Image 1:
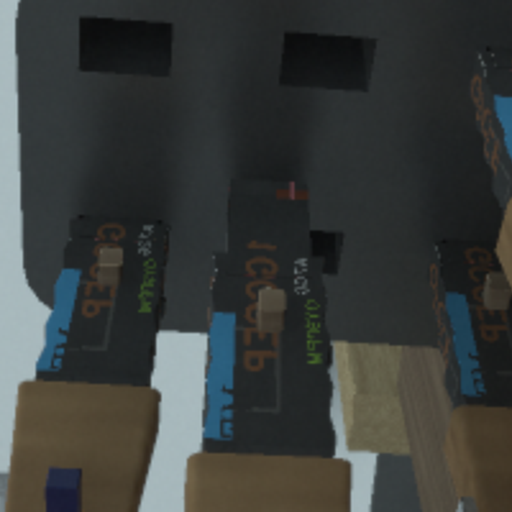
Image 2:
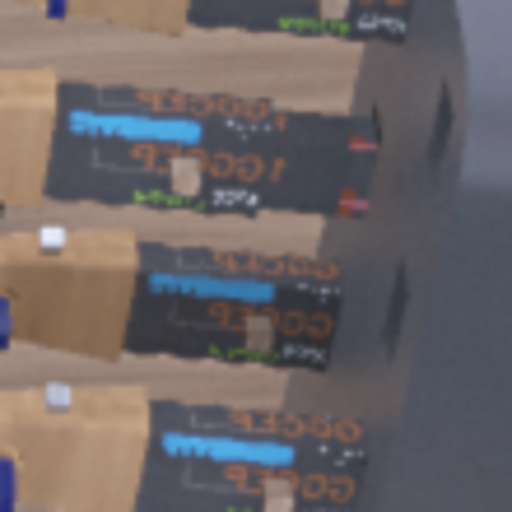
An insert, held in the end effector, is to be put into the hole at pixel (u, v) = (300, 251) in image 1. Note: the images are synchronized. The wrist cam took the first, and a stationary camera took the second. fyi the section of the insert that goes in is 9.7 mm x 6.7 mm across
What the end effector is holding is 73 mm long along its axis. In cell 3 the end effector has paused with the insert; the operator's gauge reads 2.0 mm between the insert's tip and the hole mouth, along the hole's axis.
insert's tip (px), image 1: (266,199)
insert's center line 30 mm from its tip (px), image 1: (267,418)
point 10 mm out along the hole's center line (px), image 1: (302,313)
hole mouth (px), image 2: (369,155)
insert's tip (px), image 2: (369,168)
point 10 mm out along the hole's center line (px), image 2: (283,147)
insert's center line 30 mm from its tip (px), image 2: (104,144)
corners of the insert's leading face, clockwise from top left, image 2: (374,120), (378,151), (364,216), (360,185)
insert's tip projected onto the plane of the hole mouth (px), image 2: (387,170)
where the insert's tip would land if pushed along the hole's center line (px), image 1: (266,188)
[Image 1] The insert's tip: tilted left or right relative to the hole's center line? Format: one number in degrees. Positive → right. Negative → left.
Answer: -1
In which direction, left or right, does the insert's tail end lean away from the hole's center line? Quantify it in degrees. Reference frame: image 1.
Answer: right, 1°
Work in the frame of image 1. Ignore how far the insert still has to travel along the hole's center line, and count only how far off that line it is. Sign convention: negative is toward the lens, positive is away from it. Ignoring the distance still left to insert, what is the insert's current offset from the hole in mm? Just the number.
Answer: -11.3
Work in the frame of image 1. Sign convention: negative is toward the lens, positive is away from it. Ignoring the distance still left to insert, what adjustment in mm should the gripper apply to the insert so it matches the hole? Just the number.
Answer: 11.3
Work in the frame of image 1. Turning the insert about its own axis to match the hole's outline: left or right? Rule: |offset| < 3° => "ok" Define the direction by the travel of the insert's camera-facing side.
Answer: ok
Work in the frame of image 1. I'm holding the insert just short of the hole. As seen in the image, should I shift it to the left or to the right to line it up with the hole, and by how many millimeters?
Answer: To the right, 4.3 mm
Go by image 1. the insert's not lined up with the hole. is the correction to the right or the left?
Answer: to the right
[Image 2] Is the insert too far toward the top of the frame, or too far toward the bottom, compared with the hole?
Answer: Too far toward the bottom
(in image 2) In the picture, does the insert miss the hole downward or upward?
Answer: It misses downward in the picture.
